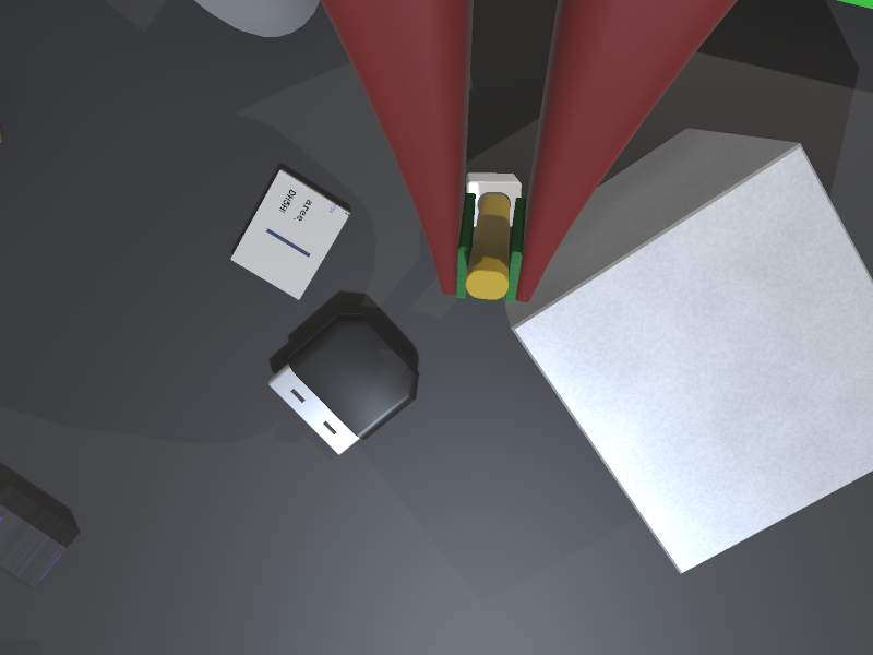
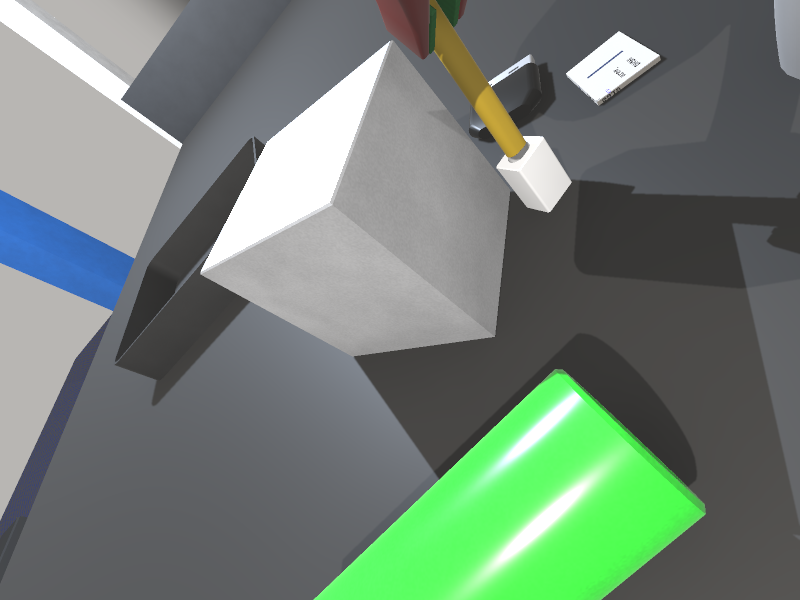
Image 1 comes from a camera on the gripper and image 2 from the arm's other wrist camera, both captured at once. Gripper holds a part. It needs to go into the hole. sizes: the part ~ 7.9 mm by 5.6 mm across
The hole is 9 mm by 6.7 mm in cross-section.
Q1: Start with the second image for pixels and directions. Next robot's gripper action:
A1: Swing the part's tail end 6° closer to the camera, pivoting on its leading end. Twist it 4° counterclockwise, as seen from its tail end. Then guide it straight in.

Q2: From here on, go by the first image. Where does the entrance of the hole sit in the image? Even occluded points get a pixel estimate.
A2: [493, 204]

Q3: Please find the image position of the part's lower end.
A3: [494, 204]

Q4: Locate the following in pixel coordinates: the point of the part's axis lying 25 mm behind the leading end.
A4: [492, 227]

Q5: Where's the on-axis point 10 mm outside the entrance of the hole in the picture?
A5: [496, 209]

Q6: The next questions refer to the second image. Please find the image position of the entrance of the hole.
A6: [518, 152]

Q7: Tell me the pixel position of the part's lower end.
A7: [516, 149]

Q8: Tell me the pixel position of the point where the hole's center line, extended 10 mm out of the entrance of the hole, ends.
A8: [504, 131]

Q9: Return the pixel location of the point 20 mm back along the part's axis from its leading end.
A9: [485, 101]

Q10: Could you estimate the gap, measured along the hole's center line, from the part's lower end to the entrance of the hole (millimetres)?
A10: 1.7

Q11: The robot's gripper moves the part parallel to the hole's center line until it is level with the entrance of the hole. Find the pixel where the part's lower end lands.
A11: [518, 152]

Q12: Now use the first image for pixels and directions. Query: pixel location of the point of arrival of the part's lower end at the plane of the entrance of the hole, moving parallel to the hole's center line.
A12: [494, 203]

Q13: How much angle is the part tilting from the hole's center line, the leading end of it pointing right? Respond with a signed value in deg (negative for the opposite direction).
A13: 4

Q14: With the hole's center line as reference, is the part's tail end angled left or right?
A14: left
